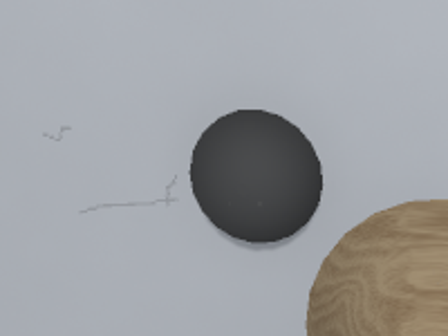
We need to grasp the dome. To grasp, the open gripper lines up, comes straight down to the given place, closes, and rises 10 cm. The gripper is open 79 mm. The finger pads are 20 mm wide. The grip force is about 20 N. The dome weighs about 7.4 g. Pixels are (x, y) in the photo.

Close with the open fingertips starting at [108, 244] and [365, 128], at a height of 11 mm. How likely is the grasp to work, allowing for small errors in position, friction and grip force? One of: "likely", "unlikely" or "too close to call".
too close to call
